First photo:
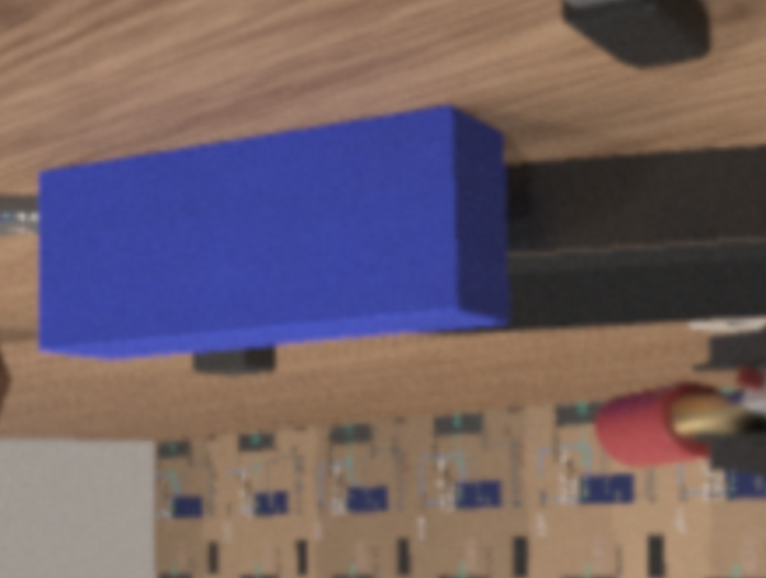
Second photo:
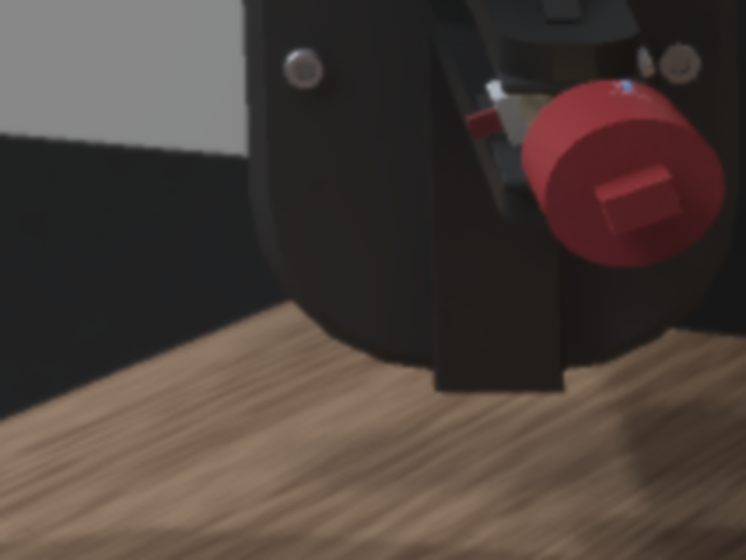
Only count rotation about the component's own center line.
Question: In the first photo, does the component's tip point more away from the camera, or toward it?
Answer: away

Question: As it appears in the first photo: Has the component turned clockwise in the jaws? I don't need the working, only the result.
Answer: yes

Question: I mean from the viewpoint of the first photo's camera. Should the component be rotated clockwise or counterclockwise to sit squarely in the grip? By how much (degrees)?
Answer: 20 deg counterclockwise

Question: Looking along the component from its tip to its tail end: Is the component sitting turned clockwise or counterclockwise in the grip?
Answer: counterclockwise

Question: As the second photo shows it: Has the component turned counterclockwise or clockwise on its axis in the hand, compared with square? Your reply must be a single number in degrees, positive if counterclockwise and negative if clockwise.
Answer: 20
